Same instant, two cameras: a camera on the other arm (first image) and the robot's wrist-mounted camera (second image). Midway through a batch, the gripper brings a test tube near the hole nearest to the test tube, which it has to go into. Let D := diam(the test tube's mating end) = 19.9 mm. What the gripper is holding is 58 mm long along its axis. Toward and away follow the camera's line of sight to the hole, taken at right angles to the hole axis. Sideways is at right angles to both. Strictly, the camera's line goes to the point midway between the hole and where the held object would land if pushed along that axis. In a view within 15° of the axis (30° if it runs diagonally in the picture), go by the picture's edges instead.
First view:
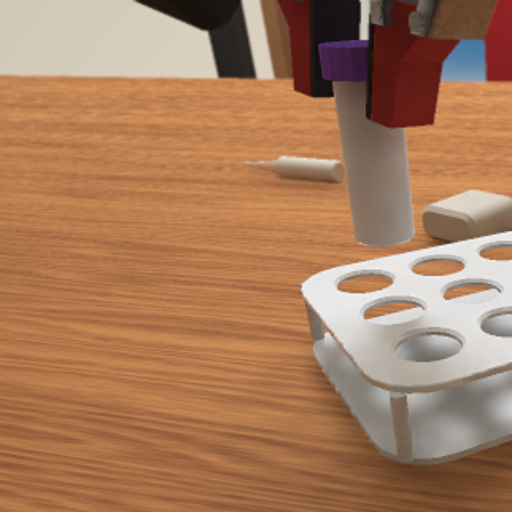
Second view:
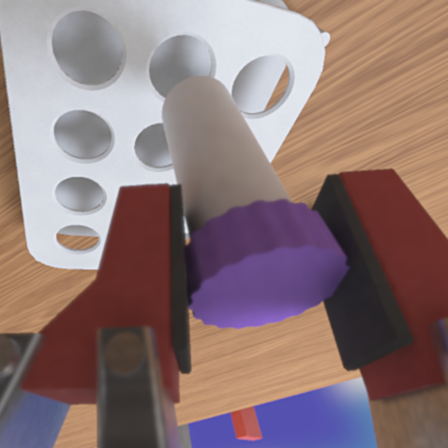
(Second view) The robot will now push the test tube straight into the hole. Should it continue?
Yes. It's lined up and straight, so slide it straight in.

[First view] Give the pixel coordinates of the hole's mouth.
(393, 309)

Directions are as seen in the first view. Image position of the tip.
(385, 237)

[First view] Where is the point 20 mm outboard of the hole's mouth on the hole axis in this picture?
(386, 255)

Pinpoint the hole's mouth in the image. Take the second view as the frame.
(181, 71)

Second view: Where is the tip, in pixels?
(196, 110)

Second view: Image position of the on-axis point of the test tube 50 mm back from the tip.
(250, 251)

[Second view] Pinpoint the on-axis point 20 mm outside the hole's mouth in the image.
(192, 99)

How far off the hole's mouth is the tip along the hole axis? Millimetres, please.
26 mm

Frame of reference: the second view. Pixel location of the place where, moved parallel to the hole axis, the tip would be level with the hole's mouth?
(181, 72)

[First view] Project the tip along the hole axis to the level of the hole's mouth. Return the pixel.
(394, 309)
